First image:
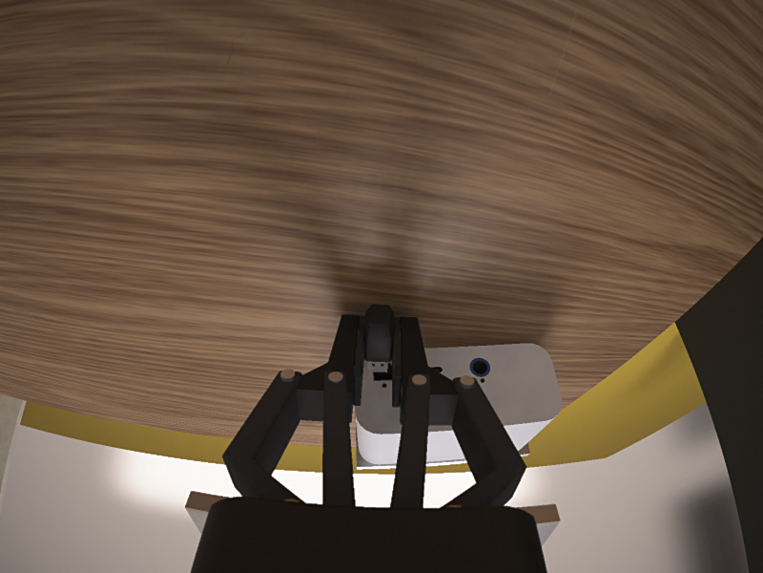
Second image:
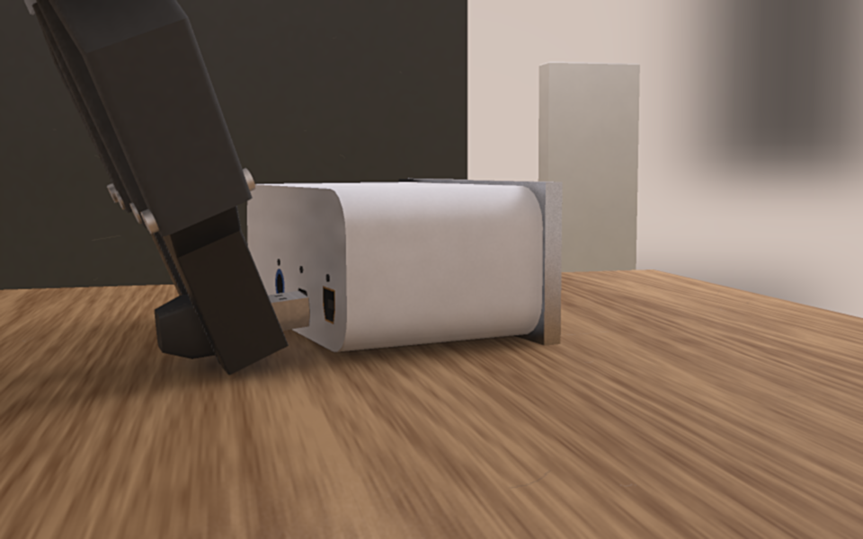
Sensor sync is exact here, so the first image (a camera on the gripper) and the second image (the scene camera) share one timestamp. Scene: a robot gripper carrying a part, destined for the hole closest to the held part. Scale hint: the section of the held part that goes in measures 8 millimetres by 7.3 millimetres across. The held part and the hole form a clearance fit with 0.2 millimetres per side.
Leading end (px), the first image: [377, 364]
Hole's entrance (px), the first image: [383, 371]
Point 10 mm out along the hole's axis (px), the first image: [384, 361]
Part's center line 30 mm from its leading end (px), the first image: [379, 320]
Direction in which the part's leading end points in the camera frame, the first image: [-0.03, 0.67, 0.74]
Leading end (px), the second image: [305, 308]
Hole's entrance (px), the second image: [329, 305]
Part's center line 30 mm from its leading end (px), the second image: [176, 328]
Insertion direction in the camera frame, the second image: [0.90, -0.05, 0.43]
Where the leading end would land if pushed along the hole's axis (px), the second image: [332, 306]
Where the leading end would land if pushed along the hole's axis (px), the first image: [377, 371]
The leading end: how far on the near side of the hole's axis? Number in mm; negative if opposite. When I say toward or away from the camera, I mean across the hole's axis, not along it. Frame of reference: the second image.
2.6
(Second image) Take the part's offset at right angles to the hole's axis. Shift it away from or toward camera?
Away
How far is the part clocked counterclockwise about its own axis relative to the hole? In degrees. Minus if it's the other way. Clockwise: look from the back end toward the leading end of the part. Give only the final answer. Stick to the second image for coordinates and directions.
-4.2
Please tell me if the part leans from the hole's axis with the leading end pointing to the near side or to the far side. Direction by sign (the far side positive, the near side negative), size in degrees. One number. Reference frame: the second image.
-1.3
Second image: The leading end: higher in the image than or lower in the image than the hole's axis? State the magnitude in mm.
Lower, 0.5 mm
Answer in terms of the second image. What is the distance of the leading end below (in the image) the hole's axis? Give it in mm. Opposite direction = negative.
0.5
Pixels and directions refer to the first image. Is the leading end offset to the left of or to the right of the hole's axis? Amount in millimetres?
Left, 2.7 mm
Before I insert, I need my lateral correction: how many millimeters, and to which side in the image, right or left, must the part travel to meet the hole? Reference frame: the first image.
2.7 mm, right
